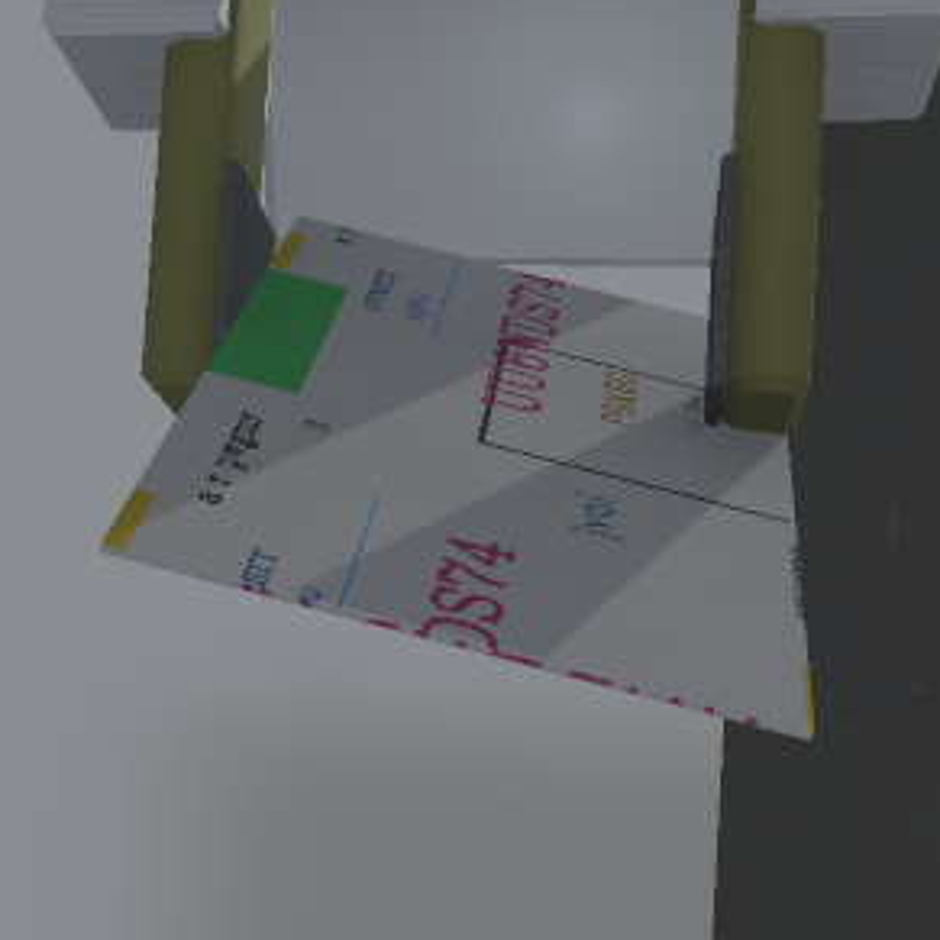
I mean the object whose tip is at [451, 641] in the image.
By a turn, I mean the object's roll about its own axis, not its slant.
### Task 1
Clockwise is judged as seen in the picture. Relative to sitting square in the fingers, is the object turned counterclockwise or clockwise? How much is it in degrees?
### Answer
clockwise, 14.3°
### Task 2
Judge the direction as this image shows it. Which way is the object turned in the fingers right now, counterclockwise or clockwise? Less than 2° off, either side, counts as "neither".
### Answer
clockwise
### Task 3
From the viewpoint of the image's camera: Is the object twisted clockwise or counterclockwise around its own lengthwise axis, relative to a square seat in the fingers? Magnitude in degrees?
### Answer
clockwise, 14.3°
